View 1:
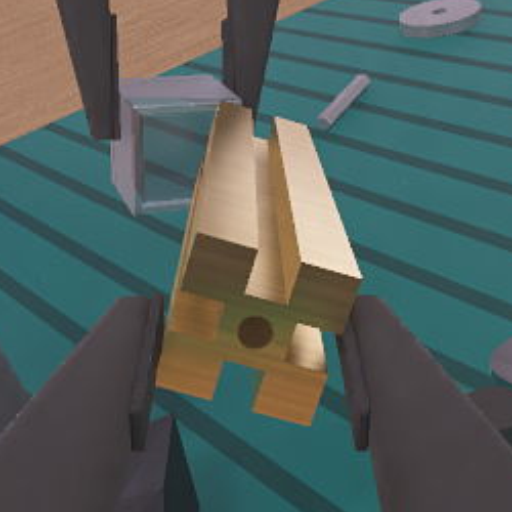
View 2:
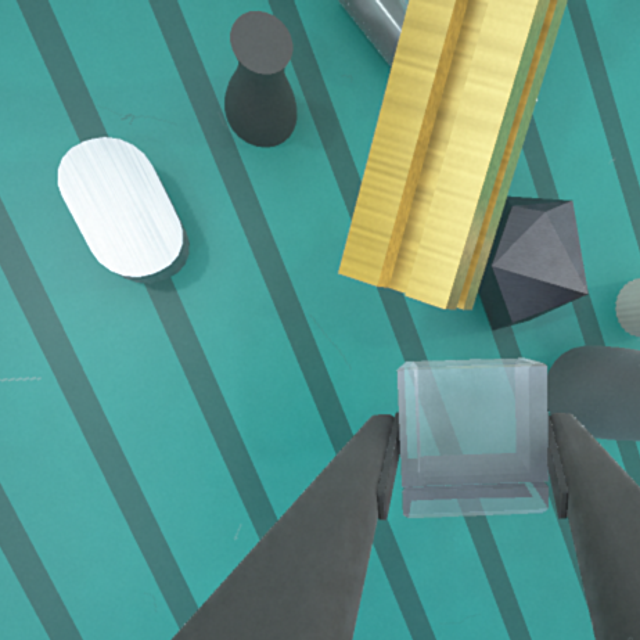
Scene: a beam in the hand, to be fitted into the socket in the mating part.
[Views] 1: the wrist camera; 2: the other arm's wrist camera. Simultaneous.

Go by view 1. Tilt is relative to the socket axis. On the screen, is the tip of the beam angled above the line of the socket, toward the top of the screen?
No

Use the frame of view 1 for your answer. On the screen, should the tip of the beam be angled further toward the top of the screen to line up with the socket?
Yes

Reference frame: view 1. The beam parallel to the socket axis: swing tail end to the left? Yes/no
No

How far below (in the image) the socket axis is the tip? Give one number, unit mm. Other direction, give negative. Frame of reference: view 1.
-4

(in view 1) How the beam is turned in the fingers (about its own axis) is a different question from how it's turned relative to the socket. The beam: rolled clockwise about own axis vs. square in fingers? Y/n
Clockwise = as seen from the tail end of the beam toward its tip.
Yes

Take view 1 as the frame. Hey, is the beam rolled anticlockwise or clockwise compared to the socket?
Clockwise

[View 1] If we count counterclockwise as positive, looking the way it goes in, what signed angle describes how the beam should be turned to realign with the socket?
16°
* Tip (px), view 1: (250, 156)
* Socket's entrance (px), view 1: (187, 158)
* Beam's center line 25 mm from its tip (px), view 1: (250, 180)
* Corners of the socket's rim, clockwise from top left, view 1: (144, 118), (230, 113), (228, 196), (145, 203)
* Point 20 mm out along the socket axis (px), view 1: (212, 187)
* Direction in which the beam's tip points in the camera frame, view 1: [0.00, -0.34, 0.94]
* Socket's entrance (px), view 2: (468, 362)
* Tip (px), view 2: (409, 292)
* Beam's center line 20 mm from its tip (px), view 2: (440, 183)
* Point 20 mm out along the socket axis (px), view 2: (465, 257)
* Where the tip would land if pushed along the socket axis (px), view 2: (412, 365)
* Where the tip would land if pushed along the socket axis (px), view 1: (232, 139)

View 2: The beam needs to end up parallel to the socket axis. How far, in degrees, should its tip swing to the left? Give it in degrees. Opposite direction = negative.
-19

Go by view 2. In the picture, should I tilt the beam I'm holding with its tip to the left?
No
